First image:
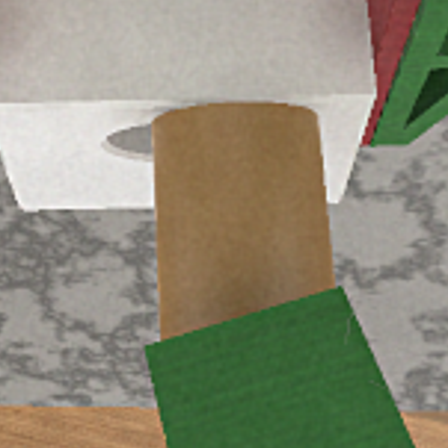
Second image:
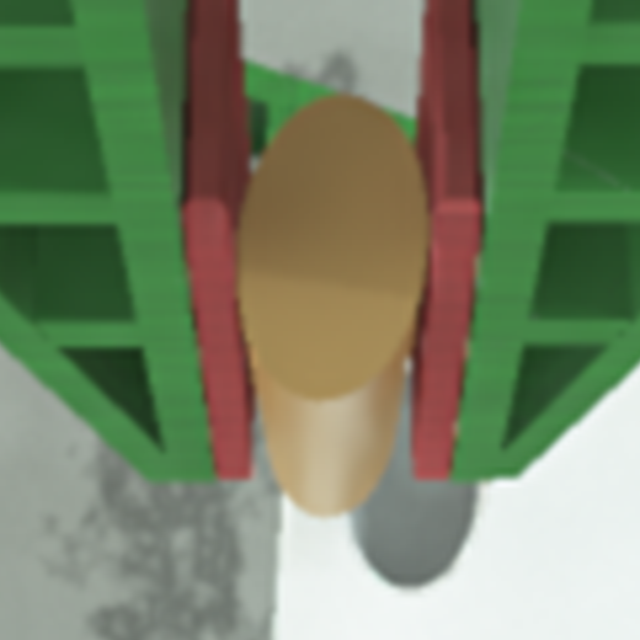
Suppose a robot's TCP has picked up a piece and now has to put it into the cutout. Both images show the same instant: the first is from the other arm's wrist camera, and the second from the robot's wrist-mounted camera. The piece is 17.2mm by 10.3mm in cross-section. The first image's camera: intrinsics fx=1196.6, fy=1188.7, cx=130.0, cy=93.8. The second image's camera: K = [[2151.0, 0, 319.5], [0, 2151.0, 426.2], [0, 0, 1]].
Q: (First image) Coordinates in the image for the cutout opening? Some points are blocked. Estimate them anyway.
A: [187, 143]
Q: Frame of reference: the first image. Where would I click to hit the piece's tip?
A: [234, 120]
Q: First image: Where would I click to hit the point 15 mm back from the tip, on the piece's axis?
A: [244, 262]
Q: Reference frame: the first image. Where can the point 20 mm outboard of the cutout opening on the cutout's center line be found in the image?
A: [192, 325]
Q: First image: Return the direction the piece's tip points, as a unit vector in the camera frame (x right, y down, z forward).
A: [-0.03, -0.92, 0.39]
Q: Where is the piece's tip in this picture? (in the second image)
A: [332, 409]
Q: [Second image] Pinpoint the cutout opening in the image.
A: [413, 477]
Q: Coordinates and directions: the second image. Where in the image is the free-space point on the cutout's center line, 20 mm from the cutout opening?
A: [412, 442]
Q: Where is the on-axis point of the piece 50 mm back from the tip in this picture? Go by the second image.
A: [332, 254]
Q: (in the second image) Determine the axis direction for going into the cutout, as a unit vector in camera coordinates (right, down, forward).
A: [0.05, 0.14, 0.99]
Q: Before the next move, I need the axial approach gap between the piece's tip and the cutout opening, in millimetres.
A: 0.4 mm
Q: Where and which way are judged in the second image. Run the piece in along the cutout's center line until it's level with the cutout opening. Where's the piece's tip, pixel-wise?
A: [333, 410]
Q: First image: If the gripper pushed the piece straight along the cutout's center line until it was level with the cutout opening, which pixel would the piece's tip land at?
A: [234, 117]
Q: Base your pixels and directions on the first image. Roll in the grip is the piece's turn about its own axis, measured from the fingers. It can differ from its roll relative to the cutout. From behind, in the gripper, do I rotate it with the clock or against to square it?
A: against
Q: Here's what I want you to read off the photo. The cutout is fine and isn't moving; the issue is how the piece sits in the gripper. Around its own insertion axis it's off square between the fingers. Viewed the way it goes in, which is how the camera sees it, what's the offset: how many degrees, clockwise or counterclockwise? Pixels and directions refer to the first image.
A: 6 degrees clockwise
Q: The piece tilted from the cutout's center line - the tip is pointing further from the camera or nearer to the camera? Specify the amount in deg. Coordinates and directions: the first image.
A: nearer, 2°
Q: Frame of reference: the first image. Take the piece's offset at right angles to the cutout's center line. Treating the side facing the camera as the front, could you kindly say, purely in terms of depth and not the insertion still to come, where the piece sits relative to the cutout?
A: In front of it
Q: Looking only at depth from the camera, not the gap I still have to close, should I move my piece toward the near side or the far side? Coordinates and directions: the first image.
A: Toward the far side.
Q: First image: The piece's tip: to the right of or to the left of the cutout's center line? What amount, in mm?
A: right, 5.1 mm
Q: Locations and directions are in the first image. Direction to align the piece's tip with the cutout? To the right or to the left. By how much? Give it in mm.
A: left, 5.1 mm
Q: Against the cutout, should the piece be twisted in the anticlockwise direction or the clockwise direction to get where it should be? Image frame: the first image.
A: anticlockwise
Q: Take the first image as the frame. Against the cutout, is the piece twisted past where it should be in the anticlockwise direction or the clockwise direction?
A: clockwise
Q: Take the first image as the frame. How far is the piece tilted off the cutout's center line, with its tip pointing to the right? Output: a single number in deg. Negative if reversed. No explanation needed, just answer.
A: -1
